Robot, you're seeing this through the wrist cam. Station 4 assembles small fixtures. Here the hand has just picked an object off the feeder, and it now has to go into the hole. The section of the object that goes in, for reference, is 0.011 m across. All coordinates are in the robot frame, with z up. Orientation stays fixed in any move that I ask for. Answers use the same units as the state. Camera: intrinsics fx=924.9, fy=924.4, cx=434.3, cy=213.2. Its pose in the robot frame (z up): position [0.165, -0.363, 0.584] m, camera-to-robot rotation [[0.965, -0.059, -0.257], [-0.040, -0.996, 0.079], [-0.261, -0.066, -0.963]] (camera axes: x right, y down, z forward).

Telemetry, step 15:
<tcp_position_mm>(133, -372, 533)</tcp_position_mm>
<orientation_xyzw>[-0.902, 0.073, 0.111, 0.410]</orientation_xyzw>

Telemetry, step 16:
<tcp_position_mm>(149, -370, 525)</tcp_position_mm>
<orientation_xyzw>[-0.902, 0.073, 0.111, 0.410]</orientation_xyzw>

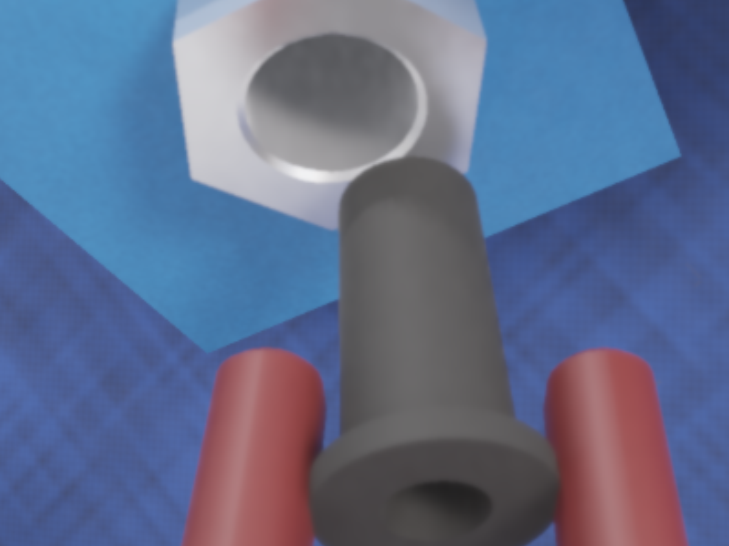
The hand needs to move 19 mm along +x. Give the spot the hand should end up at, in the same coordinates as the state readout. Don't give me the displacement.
(168, -370, 525)

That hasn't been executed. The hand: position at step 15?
(133, -372, 533)

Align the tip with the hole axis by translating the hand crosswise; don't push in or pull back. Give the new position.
(146, -366, 532)

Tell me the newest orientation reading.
[-0.902, 0.073, 0.111, 0.410]
